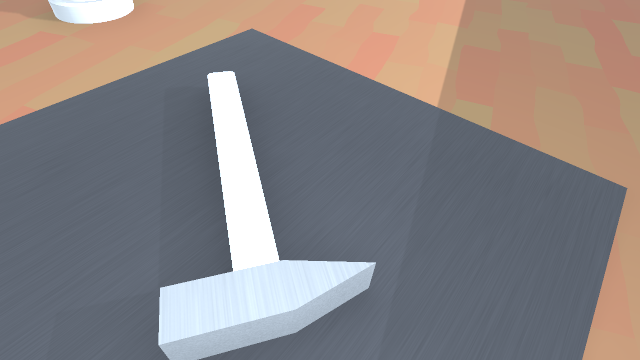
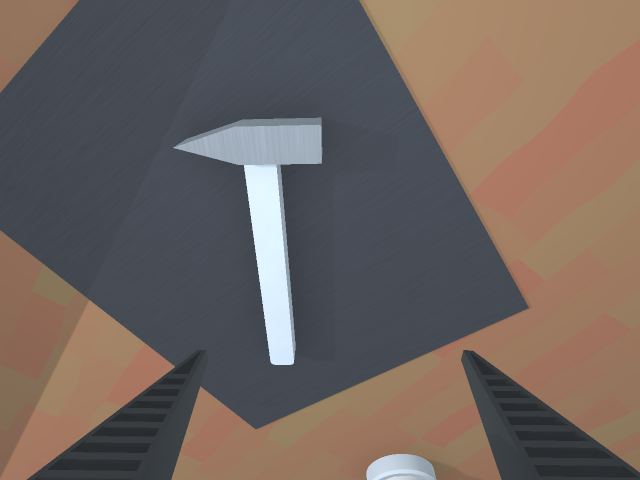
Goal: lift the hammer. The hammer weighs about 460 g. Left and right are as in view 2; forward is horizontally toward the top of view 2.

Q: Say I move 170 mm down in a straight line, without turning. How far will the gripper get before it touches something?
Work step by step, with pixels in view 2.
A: Path of the gripper's tip: [333, 354] to [331, 187]
Height above the table: 169 mm to -1 mm
After 151 mm, a finger hits the hammer at [264, 195].
Answer: About 151 mm
